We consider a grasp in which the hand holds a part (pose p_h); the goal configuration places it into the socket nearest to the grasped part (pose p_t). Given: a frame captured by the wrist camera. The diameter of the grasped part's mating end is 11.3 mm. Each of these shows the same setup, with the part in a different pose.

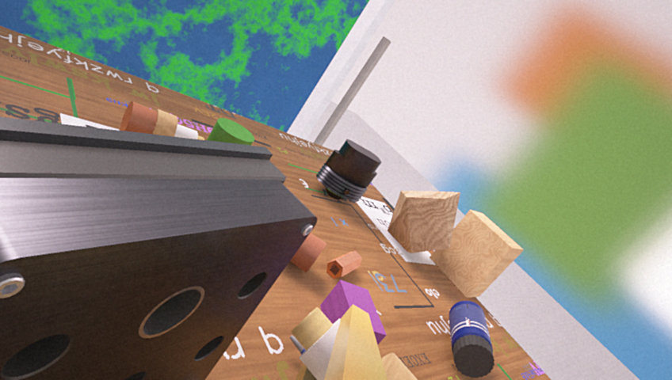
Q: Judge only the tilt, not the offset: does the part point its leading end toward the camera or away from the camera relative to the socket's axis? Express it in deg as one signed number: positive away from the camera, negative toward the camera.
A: -11

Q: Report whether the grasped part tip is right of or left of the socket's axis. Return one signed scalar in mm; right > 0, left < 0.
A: 5.2

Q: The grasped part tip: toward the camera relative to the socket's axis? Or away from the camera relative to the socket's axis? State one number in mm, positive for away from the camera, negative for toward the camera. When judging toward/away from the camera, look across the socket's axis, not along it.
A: -3.3

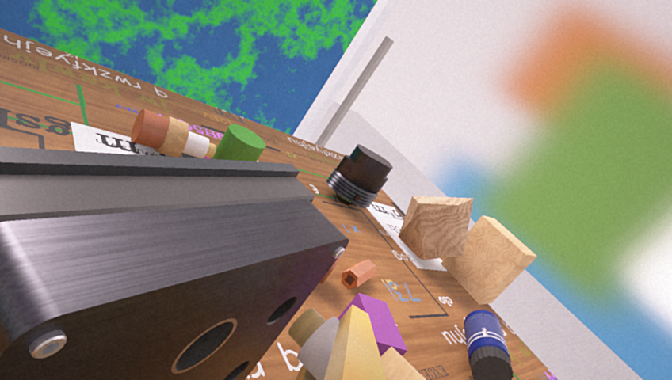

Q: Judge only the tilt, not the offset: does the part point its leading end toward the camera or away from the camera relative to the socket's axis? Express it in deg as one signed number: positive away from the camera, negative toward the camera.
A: 1

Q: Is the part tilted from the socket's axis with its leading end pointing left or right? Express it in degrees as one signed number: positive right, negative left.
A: -3

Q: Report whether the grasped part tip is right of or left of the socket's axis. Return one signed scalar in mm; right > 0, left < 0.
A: 2.3

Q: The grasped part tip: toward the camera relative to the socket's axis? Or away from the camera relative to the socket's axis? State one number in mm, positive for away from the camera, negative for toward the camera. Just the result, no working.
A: 0.8

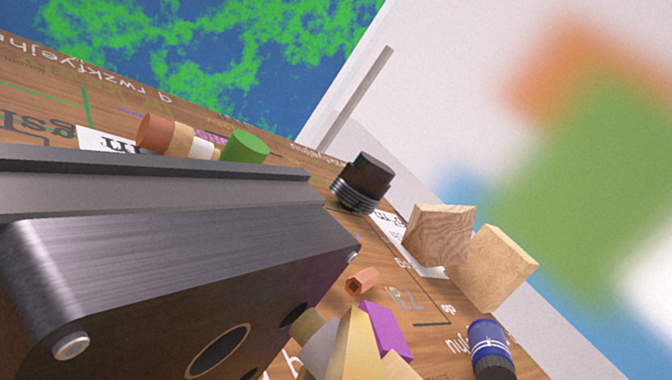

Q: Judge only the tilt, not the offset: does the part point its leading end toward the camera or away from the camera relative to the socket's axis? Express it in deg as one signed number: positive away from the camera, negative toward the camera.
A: -1

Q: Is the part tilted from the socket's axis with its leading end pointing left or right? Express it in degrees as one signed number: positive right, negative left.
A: -2

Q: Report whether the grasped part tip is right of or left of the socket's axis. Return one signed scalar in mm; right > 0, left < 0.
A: 1.0

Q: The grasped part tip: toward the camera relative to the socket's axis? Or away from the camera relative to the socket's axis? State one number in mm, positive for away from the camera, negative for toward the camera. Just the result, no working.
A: 1.3

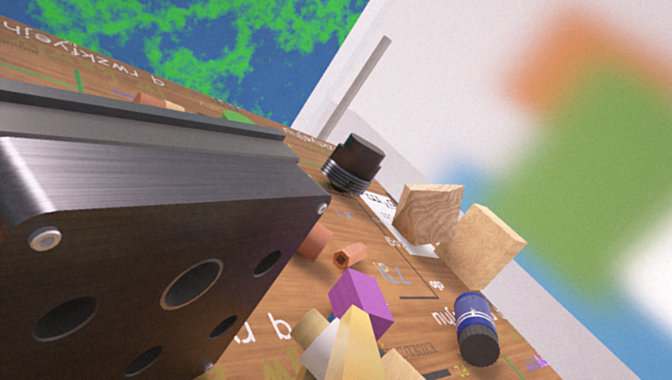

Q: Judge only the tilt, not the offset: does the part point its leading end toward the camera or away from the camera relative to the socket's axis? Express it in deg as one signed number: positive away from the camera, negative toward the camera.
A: -6

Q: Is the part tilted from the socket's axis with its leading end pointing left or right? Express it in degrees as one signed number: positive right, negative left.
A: -3

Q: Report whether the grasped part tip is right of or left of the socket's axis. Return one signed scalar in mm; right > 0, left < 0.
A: -4.1

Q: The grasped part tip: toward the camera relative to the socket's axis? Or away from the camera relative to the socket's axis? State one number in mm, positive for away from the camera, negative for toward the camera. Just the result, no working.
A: -0.7

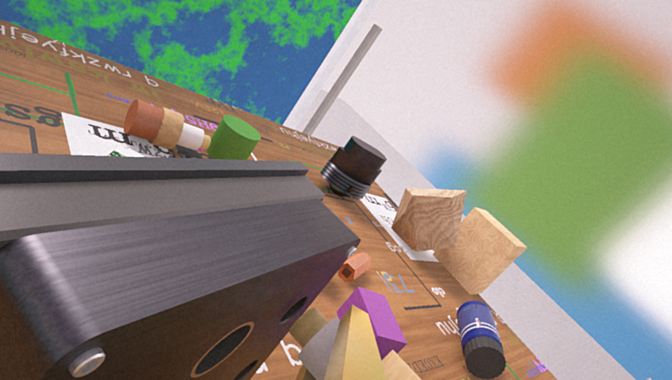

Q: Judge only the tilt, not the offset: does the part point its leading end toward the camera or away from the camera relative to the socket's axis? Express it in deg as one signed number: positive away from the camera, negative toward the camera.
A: 0

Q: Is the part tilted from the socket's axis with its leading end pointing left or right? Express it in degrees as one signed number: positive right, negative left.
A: 0

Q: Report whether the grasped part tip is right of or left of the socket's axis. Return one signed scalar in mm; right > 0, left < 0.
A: -0.1

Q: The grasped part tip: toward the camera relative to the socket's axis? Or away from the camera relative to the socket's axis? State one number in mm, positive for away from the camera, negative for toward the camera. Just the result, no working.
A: 0.0

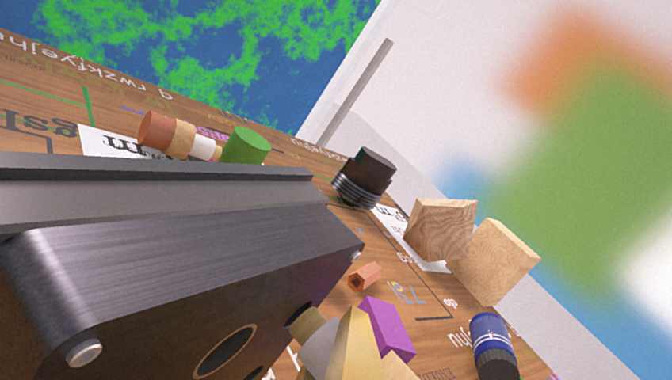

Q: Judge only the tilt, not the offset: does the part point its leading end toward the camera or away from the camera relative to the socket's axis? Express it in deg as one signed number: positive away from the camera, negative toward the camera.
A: 0

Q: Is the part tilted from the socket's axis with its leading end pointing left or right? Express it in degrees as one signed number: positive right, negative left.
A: 0

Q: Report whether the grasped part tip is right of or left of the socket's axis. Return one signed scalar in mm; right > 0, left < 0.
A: 0.0

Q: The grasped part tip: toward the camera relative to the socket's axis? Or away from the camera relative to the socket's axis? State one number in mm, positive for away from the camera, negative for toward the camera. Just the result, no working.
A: 0.0

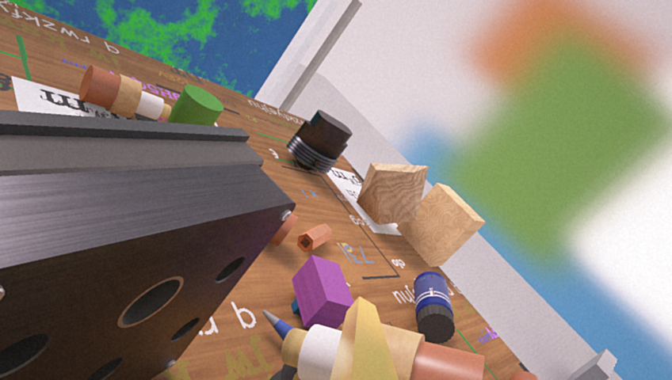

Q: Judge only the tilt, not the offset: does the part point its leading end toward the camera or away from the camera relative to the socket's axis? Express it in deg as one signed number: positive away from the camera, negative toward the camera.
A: 21

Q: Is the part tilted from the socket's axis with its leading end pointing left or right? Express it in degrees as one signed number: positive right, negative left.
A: -28

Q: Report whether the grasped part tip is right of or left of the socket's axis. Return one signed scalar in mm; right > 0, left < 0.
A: -1.7

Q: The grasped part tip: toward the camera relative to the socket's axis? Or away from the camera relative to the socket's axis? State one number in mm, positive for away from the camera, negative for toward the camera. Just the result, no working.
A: 2.4

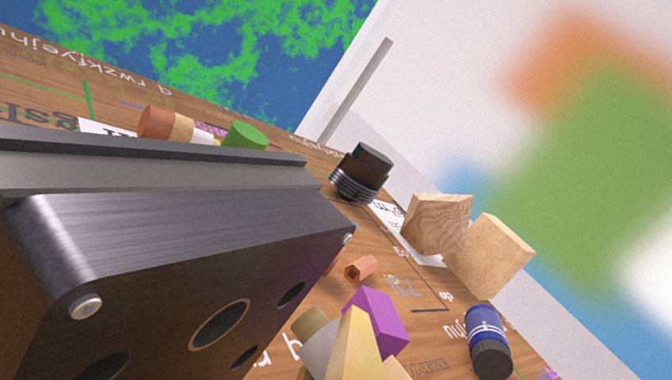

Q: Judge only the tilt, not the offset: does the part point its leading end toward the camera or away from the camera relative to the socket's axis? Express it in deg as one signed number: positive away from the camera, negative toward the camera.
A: -3

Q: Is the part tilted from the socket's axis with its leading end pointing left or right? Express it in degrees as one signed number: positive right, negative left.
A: 4

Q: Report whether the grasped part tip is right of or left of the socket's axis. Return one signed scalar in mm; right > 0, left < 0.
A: -1.6

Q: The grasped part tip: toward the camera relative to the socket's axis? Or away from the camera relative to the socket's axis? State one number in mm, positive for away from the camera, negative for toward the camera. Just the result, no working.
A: -2.4
